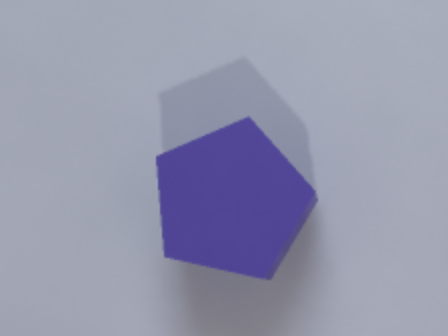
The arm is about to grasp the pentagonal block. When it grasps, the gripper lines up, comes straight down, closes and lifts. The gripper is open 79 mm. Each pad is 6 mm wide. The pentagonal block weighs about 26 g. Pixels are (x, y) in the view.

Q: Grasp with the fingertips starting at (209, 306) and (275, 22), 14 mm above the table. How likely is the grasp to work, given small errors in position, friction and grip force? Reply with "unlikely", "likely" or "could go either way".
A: likely
